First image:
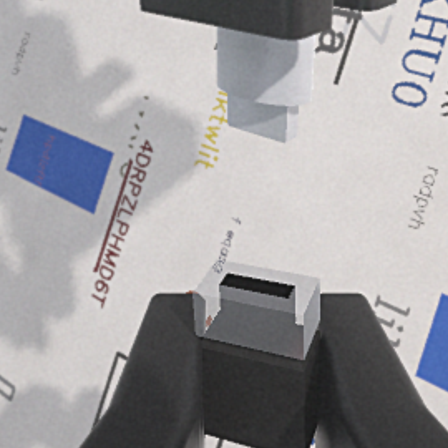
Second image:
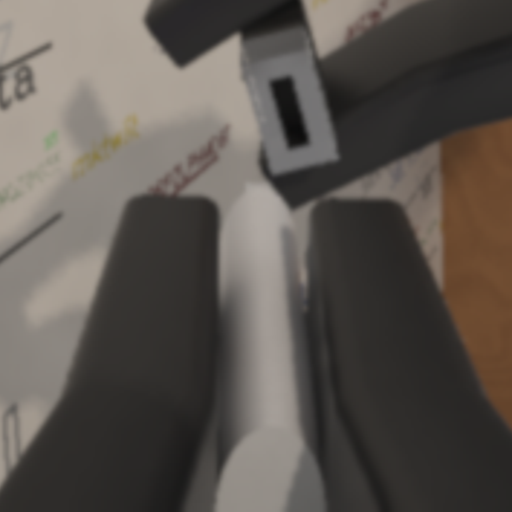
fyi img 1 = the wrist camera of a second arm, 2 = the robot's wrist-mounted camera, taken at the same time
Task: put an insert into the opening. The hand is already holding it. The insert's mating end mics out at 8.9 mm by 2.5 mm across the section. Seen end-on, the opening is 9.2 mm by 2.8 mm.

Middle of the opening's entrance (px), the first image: (256, 285)
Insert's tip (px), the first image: (261, 131)
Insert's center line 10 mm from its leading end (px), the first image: (263, 54)
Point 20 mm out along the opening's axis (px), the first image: (251, 138)
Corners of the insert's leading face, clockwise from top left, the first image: (228, 126), (240, 120), (295, 137), (284, 143)
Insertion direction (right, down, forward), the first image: [0.04, 0.95, 0.30]
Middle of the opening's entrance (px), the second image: (289, 113)
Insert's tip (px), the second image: (256, 222)
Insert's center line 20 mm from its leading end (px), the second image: (262, 353)
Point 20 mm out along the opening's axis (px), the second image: (301, 214)
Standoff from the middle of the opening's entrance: 19.1 mm
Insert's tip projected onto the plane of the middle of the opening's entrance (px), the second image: (252, 124)
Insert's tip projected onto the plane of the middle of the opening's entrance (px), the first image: (265, 265)
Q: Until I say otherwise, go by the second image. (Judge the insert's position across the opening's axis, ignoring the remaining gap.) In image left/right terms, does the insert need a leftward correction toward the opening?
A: No
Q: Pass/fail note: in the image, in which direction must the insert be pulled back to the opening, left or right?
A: Right
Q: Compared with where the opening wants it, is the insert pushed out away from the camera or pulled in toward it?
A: Pushed out
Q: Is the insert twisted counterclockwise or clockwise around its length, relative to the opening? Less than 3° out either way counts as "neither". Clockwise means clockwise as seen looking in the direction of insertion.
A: Clockwise
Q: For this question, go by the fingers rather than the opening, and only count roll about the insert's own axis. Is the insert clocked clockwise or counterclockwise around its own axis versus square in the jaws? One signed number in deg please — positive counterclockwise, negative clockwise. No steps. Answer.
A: 0
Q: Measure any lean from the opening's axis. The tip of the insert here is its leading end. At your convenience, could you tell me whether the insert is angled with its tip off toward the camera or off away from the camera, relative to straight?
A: Away
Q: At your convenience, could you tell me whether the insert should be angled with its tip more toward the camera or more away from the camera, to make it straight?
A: Toward
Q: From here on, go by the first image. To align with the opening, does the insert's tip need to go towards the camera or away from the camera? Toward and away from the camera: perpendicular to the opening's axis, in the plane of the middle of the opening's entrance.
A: Towards
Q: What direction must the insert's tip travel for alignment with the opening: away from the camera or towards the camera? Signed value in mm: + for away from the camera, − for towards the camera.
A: -4.4
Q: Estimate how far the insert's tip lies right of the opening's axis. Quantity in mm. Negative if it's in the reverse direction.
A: 1.2
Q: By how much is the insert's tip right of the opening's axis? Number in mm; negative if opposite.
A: 1.2
